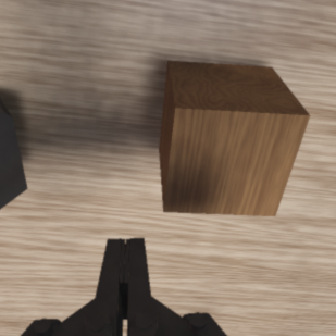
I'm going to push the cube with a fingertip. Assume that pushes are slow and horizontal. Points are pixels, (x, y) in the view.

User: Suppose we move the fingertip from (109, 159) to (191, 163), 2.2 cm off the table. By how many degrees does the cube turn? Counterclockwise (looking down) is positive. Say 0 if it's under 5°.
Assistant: 32
